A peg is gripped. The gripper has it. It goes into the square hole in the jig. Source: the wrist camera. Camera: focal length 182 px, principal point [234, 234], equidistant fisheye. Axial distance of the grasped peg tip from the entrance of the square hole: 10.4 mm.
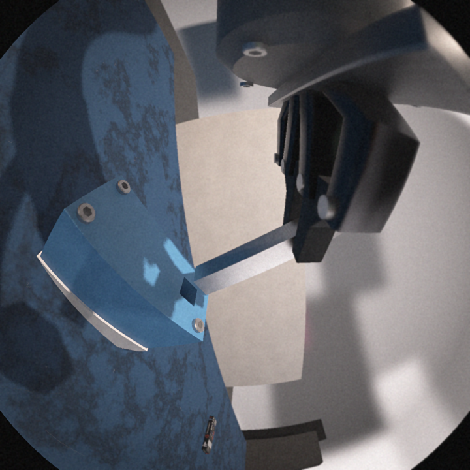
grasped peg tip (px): [200, 280]
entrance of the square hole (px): [188, 291]
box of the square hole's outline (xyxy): [179, 276, 197, 306]
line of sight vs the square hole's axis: 55.0 degrees
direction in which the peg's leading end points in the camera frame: [-0.88, 0.43, 0.20]
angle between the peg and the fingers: 61.9 degrees
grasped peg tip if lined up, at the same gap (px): [207, 285]
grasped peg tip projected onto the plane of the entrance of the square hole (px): [182, 287]

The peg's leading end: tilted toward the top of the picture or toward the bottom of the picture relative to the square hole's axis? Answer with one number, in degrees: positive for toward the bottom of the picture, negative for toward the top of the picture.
1.5

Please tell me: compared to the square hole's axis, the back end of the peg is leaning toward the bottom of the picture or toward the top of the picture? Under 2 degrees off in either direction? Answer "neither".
neither

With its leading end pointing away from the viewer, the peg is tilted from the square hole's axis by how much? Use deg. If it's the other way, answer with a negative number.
-3.2

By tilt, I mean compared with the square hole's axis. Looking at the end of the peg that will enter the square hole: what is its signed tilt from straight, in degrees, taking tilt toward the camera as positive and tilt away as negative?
3.2°

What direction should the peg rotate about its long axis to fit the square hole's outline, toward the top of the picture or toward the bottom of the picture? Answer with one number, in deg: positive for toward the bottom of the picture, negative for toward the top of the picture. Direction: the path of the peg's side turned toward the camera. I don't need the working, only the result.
-1.4

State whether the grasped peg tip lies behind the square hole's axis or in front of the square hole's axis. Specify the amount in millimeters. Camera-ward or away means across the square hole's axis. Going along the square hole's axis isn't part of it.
in front, 4 mm

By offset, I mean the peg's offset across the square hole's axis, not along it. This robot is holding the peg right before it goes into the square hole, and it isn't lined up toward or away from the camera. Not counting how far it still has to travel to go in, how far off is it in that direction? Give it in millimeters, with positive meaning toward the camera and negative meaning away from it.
+4 mm
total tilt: 3.5 degrees
